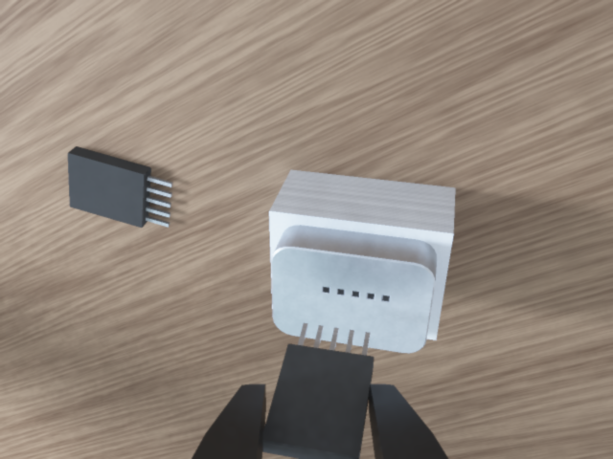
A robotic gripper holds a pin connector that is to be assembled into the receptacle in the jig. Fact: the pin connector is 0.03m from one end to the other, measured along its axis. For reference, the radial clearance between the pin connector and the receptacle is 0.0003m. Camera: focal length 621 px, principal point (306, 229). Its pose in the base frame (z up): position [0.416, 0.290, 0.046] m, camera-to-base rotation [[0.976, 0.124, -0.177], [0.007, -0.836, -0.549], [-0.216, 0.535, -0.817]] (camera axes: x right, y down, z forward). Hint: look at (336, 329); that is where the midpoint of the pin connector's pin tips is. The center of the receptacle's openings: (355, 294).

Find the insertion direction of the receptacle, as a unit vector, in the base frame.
[0.00, 0.00, -1.00]
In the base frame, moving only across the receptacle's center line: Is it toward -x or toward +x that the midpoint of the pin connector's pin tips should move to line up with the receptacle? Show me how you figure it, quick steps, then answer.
Move to the right ≈ 2.3 mm, along [0.99, -0.15, 0.00]
Move away from the viewer ≈ -3.3 mm, along [-0.15, -0.99, 0.00]
x: 2.3 × 0.99 + -3.3 × -0.15 = 2.8 mm
=> +x
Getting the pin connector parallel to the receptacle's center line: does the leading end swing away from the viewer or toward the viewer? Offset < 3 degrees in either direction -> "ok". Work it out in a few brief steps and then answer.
If it were straight, the pin connector would be seen about 43° from end-on
It's seen about 52° from end-on
Its back end leans 52 - 43 = 9° away from the viewer, so its leading end points toward the viewer
=> Away
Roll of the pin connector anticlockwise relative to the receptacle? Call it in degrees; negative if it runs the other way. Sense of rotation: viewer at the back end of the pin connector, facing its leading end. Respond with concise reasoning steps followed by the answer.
Across its leading end, its midline runs from (303, 324) to (370, 334)
Matched to the receptacle, that would run from (303, 324) to (370, 334)
So it's rolled about 0°
=> 0
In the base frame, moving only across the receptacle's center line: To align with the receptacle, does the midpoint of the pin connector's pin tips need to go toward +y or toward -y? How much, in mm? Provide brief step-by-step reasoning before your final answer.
Move to the right ≈ 2.3 mm, along [0.99, -0.15, 0.00]
Move away from the viewer ≈ -3.3 mm, along [-0.15, -0.99, 0.00]
y: 2.3 × -0.15 + -3.3 × -0.99 = 2.9 mm
=> 2.9 mm +y
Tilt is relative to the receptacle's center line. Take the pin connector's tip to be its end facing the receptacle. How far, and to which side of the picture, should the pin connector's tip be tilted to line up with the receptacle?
2° to the right
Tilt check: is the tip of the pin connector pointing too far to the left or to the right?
left
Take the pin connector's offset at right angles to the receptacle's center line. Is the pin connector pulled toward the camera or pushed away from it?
pushed
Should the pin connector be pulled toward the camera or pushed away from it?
pulled
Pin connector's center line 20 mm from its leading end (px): (319, 407)
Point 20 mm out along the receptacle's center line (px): (340, 355)
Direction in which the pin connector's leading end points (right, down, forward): [0.20, -0.67, 0.72]
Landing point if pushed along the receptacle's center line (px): (343, 302)
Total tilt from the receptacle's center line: 9 degrees
